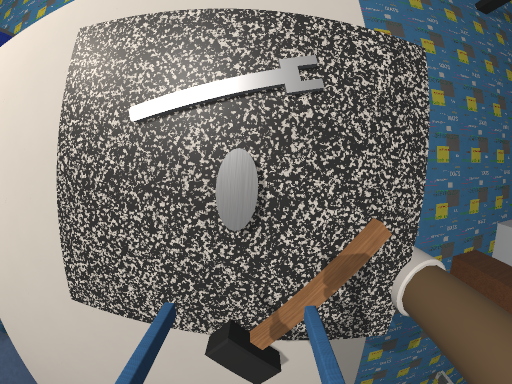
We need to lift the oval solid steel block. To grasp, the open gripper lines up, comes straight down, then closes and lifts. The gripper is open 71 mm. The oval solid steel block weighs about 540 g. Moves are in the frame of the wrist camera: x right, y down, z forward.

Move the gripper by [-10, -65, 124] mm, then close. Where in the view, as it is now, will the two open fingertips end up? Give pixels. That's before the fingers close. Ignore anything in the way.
[202, 193] and [272, 193]

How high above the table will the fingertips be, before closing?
18 mm

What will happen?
It's held firmly, and lifts cleanly.

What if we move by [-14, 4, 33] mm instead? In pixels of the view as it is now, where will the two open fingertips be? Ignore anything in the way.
[172, 292] and [274, 296]

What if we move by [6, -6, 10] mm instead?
[190, 294] and [311, 295]

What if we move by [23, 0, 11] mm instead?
[218, 304] and [337, 301]

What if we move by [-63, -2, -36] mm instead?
[51, 314] and [169, 345]
